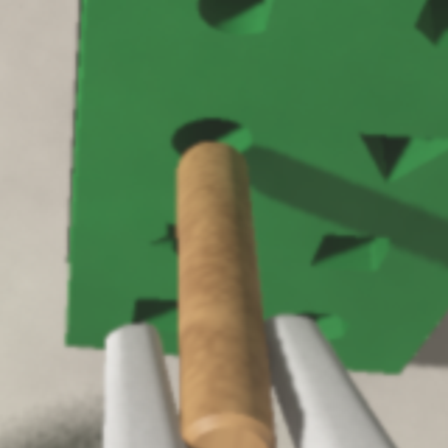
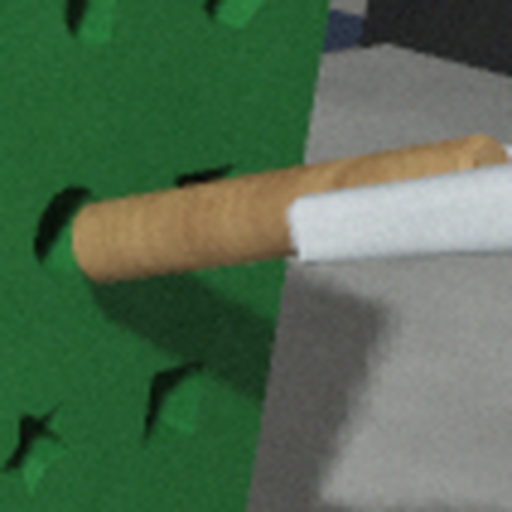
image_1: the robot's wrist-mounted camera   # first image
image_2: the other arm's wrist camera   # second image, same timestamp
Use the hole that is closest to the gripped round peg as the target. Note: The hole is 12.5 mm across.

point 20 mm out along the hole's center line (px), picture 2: (183, 278)
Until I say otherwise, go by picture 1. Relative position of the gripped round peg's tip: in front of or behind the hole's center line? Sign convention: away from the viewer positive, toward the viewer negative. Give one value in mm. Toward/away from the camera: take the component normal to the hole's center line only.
0
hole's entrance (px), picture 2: (66, 229)
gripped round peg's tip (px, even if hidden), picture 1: (212, 168)
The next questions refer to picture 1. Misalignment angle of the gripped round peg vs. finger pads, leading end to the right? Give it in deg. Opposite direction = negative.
10
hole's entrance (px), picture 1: (211, 141)
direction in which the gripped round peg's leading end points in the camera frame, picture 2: [-0.62, 0.17, 0.77]
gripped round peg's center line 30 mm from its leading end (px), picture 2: (271, 215)
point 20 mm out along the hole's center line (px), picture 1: (210, 250)
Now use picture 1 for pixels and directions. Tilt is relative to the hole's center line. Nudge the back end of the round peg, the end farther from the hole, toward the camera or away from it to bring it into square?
Away from it
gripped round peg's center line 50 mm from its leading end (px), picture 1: (224, 383)
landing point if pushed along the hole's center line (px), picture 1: (212, 142)
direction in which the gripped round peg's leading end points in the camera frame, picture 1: [0.17, -0.57, 0.80]
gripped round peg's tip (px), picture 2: (95, 243)
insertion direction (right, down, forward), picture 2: [-0.66, -0.26, 0.70]
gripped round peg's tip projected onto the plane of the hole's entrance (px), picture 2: (67, 232)
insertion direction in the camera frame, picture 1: [0.13, -0.87, 0.48]
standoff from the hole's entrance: 5 mm
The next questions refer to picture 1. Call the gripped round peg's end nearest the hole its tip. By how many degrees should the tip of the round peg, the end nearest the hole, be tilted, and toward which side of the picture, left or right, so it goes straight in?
2° to the right
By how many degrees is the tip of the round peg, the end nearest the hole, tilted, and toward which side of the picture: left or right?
2° to the left
